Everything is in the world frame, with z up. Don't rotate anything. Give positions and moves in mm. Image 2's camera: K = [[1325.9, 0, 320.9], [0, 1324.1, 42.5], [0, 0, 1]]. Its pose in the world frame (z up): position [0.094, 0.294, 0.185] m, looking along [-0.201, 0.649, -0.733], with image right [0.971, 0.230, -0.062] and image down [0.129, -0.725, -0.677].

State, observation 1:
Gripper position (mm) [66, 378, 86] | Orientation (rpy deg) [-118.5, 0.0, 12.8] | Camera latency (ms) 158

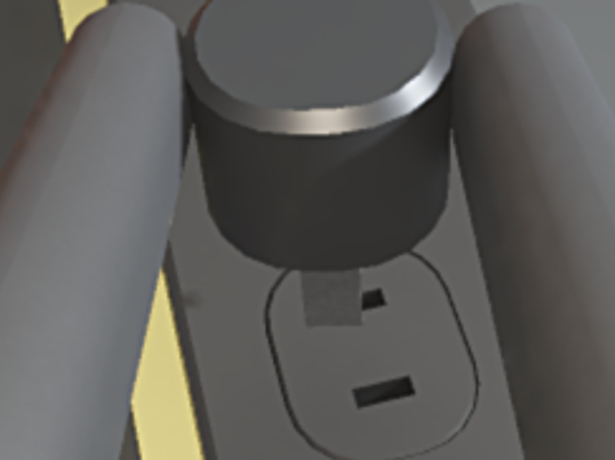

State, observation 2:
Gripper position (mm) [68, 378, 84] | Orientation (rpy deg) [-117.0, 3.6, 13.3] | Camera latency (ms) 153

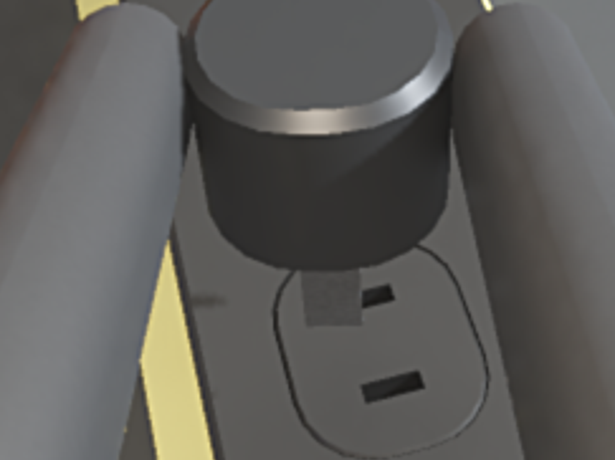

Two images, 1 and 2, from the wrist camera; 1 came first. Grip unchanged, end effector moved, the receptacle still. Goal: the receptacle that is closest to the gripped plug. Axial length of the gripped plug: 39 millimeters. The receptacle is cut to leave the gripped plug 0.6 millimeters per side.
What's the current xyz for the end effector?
[68, 378, 84]
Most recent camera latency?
153 ms
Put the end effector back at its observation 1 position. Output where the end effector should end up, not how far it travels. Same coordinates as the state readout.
[66, 378, 86]
